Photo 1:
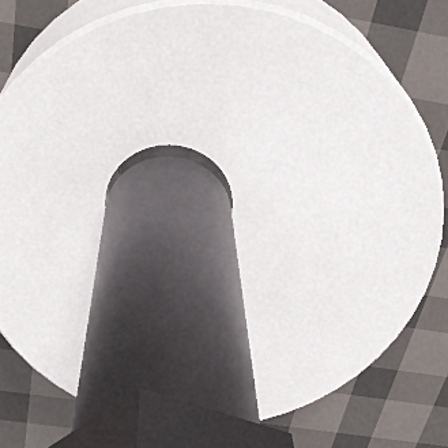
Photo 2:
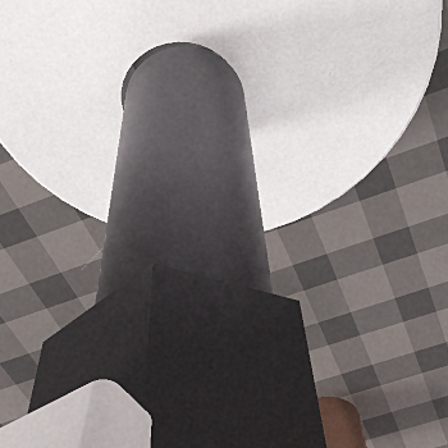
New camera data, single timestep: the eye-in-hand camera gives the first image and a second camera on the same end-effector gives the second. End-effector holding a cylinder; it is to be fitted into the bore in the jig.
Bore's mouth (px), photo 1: x=169, y=205
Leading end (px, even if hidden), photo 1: x=168, y=211
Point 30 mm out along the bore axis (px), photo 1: x=168, y=274
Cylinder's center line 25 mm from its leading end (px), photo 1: x=168, y=269
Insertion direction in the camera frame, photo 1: [-0.04, -0.55, 0.83]
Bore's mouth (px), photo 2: x=181, y=98
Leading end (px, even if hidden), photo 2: x=185, y=98
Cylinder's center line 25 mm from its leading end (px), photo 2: x=185, y=152
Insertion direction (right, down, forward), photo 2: [-0.04, -0.55, 0.83]
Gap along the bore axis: 1 mm
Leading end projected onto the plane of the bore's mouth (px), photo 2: x=185, y=96
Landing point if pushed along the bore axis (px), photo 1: x=168, y=209
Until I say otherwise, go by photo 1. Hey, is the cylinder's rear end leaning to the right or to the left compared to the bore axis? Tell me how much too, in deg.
0.0°
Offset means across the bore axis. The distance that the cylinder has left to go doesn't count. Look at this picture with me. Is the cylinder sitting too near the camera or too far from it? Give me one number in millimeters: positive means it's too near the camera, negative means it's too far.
-1 mm
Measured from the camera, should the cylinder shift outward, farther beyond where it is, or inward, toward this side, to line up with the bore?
Inward
